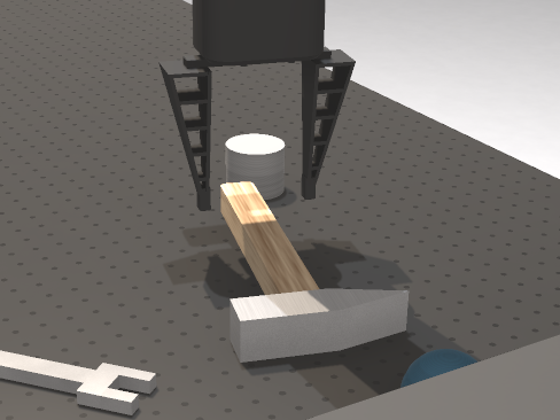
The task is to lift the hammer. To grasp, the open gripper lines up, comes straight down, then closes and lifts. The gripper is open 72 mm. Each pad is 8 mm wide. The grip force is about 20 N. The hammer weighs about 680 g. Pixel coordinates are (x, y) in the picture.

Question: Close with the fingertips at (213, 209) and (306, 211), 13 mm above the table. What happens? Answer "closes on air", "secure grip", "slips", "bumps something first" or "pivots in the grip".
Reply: pivots in the grip
